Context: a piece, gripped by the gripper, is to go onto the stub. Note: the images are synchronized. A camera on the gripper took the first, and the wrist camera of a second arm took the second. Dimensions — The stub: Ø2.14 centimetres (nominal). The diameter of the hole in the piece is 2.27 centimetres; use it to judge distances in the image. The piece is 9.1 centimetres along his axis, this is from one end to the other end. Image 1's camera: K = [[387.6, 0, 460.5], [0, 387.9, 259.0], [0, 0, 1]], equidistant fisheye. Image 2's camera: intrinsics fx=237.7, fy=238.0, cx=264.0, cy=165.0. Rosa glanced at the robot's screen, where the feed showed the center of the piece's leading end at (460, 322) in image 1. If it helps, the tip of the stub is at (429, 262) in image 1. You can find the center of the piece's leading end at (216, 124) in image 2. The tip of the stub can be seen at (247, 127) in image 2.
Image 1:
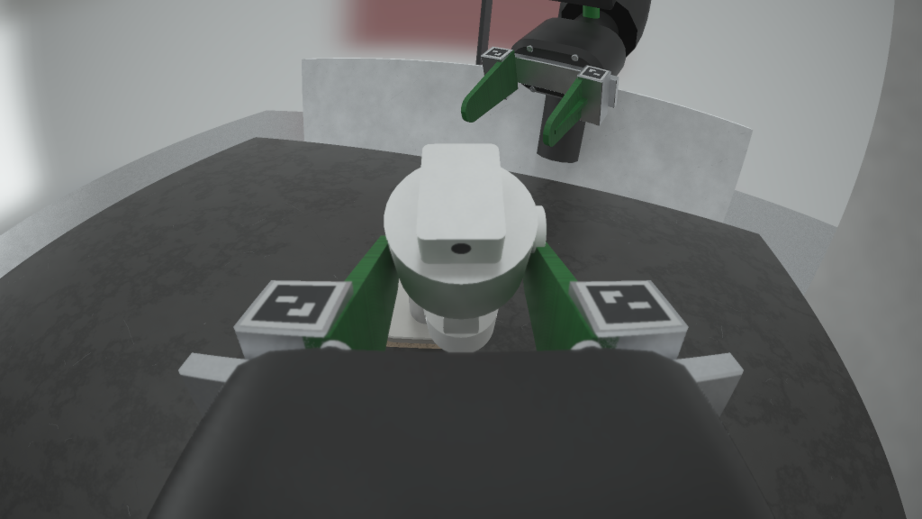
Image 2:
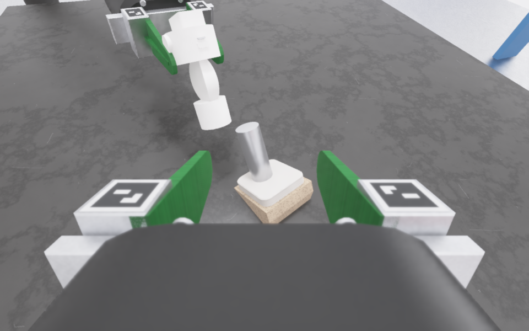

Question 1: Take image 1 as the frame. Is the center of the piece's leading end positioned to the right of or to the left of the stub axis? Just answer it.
Right
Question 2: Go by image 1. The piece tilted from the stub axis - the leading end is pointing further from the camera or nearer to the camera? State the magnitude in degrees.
Further, 2 degrees
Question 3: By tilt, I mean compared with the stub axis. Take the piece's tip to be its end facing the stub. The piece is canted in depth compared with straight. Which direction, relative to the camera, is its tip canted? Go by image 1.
Away from the camera
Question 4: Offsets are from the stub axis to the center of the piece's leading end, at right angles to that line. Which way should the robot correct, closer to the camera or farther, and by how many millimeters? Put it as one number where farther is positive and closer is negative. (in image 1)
+29.7 mm
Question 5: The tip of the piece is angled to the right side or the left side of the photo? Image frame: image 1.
It is angled to the right side.
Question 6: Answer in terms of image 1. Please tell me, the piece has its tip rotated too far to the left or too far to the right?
Too far to the right.
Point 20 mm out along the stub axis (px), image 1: (430, 239)
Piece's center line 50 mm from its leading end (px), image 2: (200, 69)
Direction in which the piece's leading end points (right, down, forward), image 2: [0.19, 0.88, 0.44]
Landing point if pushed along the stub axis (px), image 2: (217, 127)
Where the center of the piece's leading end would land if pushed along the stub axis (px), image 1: (460, 325)
